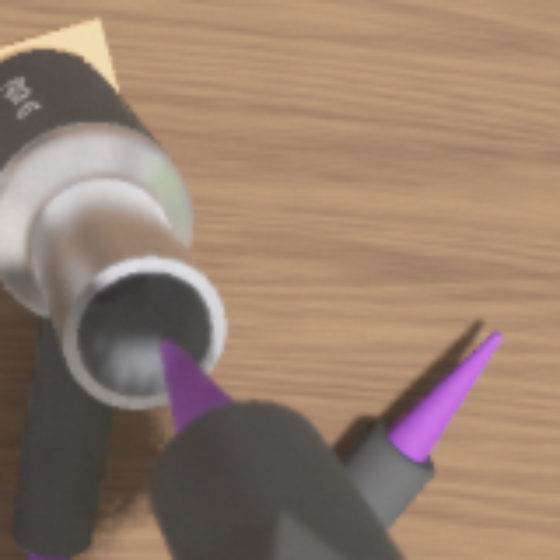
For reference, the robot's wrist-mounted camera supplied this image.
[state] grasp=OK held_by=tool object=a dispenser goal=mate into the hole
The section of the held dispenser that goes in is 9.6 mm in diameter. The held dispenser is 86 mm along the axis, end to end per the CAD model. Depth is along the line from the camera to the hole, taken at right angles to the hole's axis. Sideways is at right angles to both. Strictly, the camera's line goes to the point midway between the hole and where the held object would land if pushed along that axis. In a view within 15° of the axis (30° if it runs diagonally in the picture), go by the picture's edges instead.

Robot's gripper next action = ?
It's lined up and straight, so guide it straight in.

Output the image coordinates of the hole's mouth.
(145, 335)

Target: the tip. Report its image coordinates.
(167, 348)

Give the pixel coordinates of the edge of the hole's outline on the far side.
(173, 388)

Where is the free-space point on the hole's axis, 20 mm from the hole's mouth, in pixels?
(184, 412)

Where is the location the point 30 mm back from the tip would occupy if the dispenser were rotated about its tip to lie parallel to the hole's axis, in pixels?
(238, 481)

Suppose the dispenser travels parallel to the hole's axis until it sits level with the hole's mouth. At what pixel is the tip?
(157, 329)

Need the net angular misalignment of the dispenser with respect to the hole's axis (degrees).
0.3°
